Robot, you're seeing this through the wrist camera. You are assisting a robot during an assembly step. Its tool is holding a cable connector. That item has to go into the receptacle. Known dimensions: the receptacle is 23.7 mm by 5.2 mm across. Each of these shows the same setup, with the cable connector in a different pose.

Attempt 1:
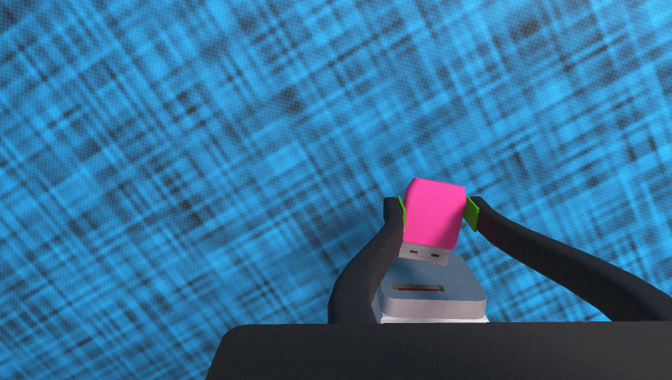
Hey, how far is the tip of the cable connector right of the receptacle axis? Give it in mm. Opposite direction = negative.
0.0
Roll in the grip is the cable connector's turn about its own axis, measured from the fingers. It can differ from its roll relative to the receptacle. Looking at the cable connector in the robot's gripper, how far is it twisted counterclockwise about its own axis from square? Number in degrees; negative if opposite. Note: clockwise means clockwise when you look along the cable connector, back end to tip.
3
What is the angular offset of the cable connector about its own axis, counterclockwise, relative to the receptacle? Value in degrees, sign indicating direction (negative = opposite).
2
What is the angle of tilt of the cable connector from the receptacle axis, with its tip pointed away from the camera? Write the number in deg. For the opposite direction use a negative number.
-10
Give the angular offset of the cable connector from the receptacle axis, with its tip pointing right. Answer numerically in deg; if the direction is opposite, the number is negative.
-7
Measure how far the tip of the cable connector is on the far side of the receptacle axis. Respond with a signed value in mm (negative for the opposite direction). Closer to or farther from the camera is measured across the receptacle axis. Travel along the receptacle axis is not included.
2.7
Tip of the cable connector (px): (421, 259)
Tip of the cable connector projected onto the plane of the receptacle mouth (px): (418, 285)

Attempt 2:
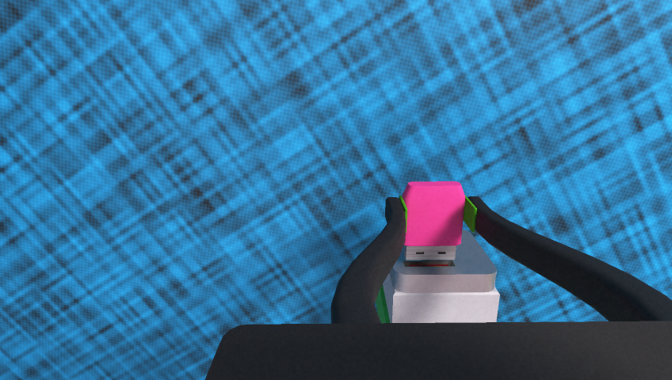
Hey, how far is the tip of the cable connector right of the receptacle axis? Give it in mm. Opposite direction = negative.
0.0
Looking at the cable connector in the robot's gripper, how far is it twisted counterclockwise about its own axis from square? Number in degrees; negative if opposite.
0
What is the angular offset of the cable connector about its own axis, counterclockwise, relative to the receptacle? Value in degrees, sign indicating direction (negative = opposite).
0
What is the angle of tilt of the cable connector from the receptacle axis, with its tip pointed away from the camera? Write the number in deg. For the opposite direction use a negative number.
0
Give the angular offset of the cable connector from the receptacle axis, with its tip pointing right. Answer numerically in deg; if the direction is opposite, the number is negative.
0
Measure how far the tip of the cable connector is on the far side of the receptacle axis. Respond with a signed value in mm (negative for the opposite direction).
0.0
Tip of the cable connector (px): (429, 257)
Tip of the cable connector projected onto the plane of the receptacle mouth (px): (428, 263)

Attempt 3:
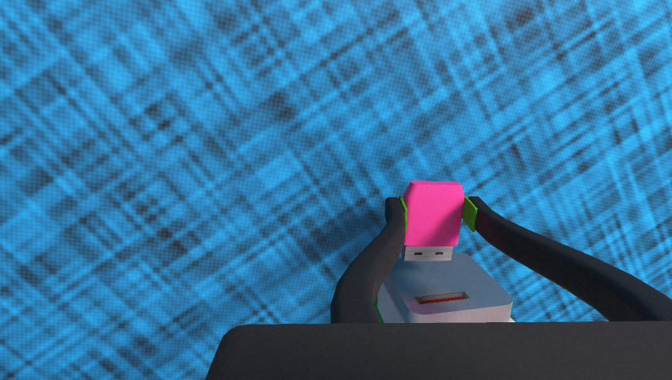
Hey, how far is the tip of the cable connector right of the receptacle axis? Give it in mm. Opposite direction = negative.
-8.6
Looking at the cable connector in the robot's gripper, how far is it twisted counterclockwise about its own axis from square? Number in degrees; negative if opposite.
9
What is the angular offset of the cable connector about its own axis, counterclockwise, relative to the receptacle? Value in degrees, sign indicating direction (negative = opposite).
-1
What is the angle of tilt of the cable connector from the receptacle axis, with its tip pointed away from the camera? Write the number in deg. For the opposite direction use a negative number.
-4
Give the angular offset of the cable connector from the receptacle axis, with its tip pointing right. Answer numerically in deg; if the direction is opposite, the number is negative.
-3
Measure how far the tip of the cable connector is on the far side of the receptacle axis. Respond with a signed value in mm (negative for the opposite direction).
14.2
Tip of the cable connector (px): (425, 258)
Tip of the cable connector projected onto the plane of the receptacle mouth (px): (424, 279)

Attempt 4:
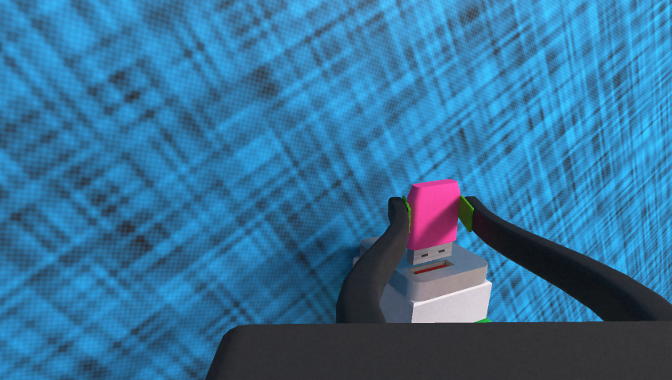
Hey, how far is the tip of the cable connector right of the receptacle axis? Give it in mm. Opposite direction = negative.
-1.5
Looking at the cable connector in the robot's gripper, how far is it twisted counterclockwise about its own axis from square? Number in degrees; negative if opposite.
29
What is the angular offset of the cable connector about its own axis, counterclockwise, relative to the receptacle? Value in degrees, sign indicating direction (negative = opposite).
0
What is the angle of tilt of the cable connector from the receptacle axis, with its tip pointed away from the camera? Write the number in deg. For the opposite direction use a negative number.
0
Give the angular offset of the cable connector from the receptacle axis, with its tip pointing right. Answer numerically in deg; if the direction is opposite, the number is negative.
2
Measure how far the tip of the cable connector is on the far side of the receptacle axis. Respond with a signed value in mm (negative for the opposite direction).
1.5
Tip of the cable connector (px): (429, 258)
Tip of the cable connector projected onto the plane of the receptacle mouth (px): (428, 265)

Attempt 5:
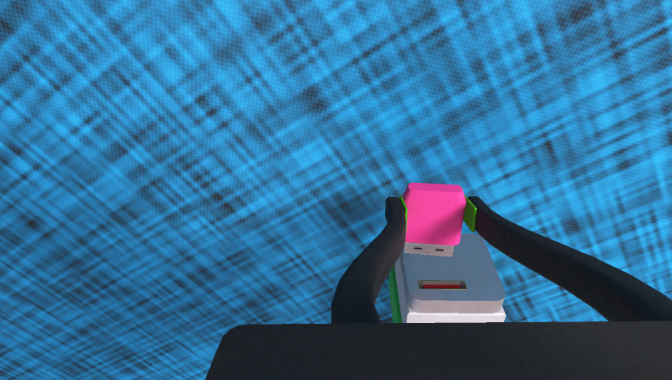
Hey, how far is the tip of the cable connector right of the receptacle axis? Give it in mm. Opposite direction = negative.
-9.5
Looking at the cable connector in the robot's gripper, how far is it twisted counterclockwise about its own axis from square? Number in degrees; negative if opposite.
-9
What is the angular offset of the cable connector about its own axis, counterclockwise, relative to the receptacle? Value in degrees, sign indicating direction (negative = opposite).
-8
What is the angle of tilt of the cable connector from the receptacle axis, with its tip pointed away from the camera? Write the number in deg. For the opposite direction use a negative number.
-3
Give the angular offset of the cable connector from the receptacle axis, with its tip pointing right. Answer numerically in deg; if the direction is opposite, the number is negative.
2
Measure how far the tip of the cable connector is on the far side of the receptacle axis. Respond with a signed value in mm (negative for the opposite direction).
0.3
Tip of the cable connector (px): (427, 252)
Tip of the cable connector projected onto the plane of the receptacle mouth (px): (423, 280)

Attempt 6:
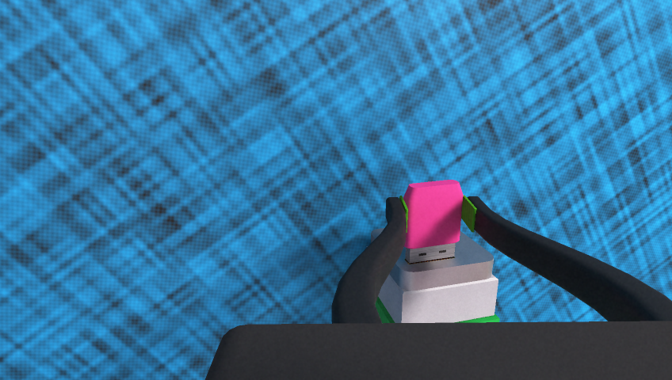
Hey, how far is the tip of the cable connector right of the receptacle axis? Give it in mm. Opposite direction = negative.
0.0
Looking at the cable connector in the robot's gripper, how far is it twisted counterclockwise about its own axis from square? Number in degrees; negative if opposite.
15
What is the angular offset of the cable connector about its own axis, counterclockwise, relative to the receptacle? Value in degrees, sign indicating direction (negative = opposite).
0
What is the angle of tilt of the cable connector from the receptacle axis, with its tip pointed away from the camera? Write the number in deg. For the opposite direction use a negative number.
0
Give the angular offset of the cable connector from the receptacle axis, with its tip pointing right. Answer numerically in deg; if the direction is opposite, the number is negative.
0
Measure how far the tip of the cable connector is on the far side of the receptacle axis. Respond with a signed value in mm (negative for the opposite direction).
0.0
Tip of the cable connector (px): (429, 257)
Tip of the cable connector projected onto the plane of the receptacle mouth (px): (429, 258)

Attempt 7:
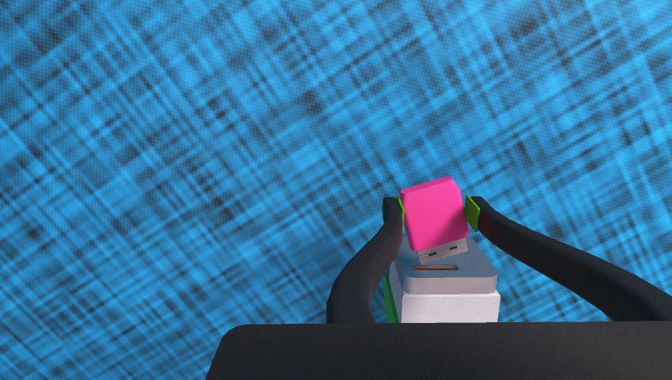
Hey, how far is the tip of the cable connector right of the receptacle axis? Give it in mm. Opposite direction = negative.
3.5
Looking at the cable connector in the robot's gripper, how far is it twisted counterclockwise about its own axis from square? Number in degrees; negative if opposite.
4
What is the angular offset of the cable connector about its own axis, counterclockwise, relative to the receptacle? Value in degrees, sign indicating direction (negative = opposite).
3
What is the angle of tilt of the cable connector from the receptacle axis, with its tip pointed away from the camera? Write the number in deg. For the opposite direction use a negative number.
6
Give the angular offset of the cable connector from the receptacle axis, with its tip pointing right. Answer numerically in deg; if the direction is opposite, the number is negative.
15
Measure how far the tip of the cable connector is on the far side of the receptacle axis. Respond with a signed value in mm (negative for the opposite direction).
-14.1
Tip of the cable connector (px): (443, 255)
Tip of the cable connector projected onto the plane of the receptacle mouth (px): (441, 282)

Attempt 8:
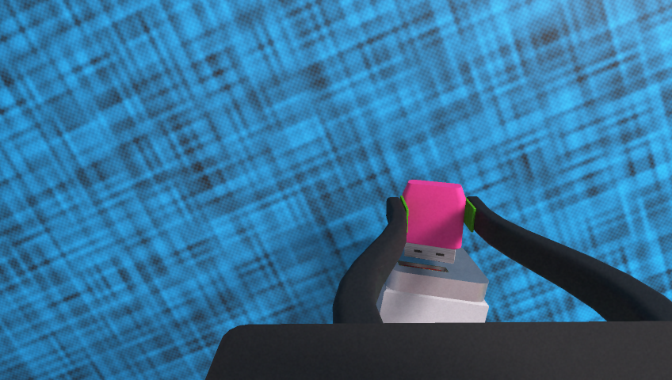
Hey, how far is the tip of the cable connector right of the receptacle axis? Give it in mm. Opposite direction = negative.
2.1
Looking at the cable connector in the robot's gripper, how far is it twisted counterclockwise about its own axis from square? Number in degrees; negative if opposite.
-21
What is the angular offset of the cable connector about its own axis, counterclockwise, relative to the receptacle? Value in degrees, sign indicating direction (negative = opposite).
-21
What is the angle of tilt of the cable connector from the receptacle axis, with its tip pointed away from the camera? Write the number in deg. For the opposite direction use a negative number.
8
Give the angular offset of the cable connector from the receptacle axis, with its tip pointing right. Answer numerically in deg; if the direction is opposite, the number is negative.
8
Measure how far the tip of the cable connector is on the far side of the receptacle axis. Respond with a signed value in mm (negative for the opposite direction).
0.9
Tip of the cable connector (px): (429, 257)
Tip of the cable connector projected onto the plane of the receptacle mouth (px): (427, 266)
